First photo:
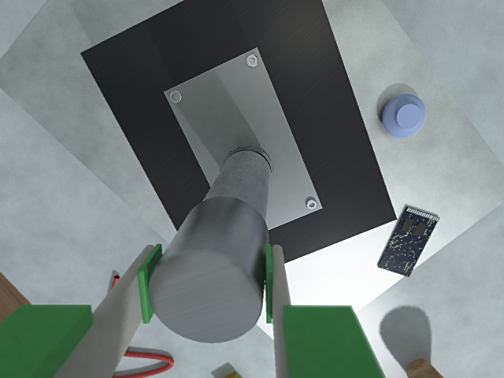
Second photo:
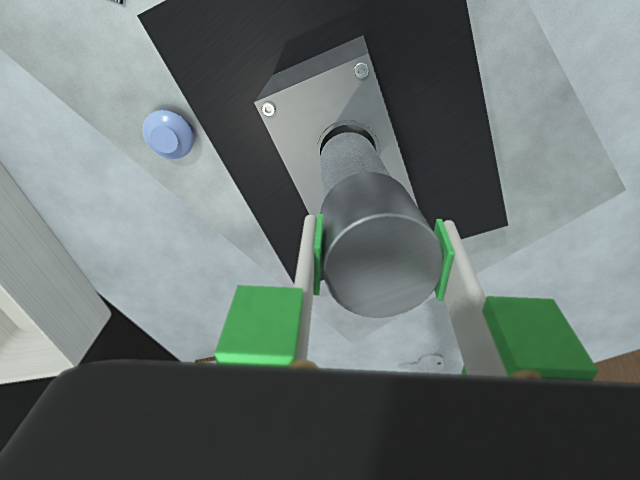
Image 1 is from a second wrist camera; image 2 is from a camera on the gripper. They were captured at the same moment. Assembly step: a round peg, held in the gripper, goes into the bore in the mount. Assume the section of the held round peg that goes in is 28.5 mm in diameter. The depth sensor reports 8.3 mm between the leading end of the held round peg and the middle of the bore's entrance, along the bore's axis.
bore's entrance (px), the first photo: [247, 173]
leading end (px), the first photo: [246, 174]
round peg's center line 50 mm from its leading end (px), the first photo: [234, 211]
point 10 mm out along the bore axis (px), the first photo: [246, 176]
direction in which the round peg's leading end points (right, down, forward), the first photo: [0.08, -0.38, 0.92]
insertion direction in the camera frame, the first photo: [0.00, -0.26, 0.97]
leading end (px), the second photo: [348, 160]
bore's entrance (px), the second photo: [348, 152]
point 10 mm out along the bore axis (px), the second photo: [348, 160]
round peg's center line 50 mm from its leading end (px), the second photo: [359, 195]
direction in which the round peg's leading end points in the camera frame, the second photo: [-0.05, -0.46, 0.89]
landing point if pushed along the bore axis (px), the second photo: [347, 154]
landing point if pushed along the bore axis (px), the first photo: [247, 171]
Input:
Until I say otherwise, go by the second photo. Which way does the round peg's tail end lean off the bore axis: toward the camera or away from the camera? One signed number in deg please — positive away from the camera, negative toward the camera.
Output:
-6.9
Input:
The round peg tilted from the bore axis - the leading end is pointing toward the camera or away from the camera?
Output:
away
